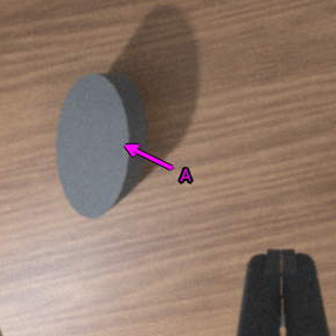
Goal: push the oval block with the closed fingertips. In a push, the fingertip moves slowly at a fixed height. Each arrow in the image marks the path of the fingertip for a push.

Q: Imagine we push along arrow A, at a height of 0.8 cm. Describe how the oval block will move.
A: It slides along with almost no turn.
